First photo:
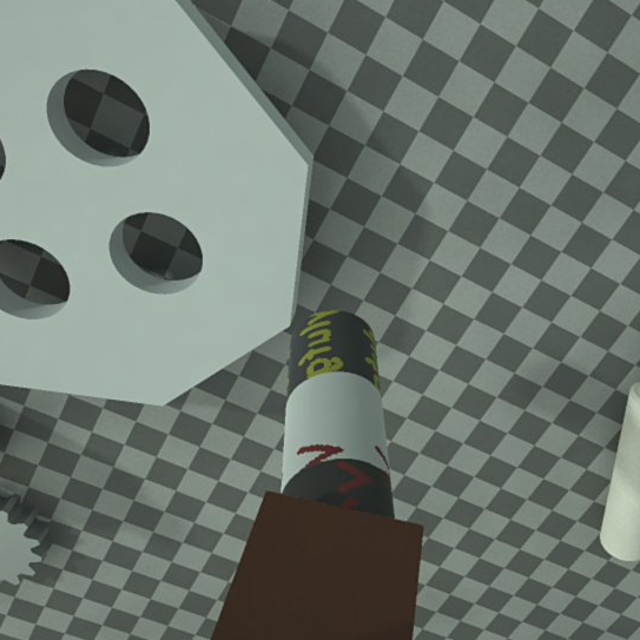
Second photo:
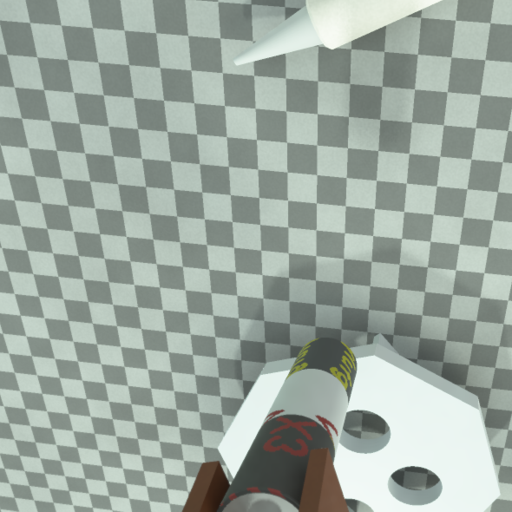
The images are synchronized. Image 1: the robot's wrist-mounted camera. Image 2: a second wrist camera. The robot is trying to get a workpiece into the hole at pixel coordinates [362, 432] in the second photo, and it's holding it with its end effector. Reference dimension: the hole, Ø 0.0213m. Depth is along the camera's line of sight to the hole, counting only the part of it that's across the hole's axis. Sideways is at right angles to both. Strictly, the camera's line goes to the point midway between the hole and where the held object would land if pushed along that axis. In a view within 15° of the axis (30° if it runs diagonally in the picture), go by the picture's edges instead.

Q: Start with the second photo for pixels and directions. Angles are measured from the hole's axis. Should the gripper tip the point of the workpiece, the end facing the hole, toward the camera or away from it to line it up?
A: Toward the camera
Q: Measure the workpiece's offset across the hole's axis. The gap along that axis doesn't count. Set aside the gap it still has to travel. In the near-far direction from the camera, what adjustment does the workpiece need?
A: Move it farther from the camera.
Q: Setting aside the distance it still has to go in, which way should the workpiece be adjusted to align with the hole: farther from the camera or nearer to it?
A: Farther
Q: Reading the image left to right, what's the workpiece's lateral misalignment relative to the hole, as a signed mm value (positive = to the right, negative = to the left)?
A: -16.4 mm
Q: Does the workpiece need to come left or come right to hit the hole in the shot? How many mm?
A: Right, 16.4 mm
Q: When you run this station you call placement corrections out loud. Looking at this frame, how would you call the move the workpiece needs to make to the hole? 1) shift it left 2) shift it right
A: 2
